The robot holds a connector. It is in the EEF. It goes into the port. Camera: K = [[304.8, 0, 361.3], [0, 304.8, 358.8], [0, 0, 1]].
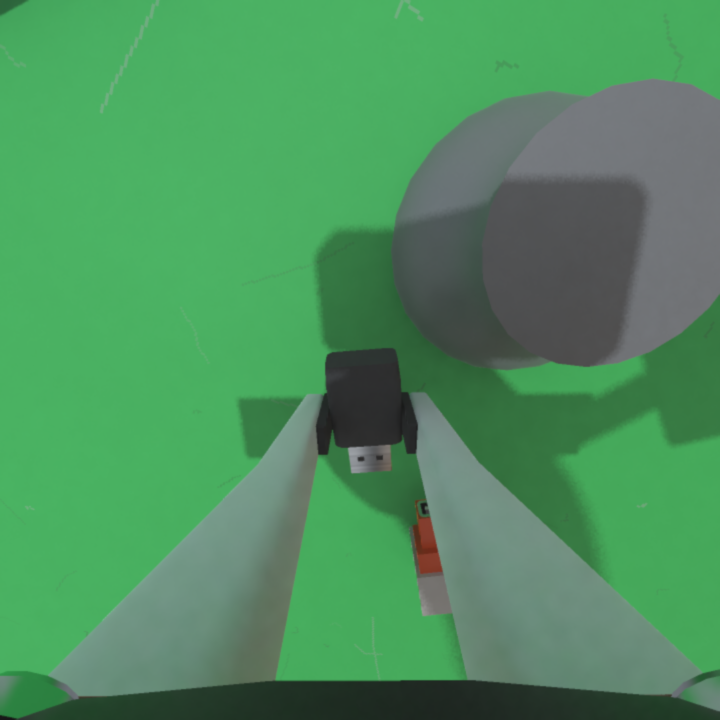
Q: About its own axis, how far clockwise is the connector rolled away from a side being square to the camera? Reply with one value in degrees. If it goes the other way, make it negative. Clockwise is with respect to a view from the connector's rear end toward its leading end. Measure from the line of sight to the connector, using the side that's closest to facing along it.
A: 1.9

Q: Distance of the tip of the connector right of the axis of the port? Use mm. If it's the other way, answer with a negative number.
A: -20

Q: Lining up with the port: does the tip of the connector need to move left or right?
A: right

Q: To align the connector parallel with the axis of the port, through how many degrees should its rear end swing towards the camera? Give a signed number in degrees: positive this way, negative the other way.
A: -10.0

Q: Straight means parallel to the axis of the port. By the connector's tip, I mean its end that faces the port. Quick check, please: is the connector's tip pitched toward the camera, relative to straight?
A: No

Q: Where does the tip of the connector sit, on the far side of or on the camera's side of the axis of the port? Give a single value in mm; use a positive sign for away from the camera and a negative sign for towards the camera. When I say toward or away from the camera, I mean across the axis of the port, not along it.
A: -7

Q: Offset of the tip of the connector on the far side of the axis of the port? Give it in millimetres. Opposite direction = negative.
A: -7

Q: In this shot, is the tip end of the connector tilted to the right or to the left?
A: It's tilted to the left.

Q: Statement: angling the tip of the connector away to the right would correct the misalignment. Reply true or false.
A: true

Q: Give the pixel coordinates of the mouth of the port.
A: (439, 506)

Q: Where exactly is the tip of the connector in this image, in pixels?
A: (371, 466)

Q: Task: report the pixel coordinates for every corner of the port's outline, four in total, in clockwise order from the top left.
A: (419, 503), (456, 498), (460, 510), (422, 514)

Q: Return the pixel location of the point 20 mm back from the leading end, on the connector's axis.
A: (366, 413)

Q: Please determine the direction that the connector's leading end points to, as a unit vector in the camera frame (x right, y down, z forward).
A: [0.08, 0.88, 0.47]

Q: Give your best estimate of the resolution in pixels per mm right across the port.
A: 3.0

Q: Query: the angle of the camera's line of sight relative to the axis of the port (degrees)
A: 45.6

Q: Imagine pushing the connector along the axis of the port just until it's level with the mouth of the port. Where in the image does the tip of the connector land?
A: (382, 529)

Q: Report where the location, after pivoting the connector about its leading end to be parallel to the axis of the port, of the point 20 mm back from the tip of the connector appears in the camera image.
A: (360, 406)
